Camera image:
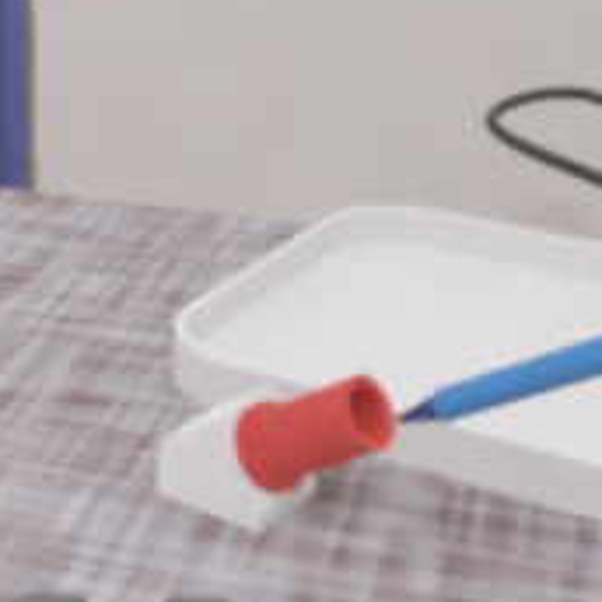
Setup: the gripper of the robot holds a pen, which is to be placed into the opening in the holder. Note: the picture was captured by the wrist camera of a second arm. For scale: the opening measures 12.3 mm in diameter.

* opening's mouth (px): (369, 412)
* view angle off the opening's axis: 55°
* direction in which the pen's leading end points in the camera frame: [-0.66, 0.22, 0.72]
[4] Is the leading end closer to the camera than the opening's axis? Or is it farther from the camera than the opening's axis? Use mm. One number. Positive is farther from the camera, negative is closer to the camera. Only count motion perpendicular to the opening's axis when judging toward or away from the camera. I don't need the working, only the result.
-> -3
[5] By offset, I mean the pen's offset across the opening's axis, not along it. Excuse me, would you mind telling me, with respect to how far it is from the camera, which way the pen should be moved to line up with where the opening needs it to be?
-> Farther from the camera
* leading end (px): (389, 422)
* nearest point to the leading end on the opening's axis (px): (390, 404)
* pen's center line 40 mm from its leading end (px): (554, 370)
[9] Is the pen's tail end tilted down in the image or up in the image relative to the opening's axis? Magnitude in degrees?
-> down, 1°
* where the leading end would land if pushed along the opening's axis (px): (368, 429)
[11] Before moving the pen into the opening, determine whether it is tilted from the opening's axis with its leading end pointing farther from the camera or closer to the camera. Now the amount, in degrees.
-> farther, 1°
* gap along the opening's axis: 6 mm
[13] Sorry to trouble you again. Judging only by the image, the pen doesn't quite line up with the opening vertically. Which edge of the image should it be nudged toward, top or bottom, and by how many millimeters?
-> Top, 3 mm
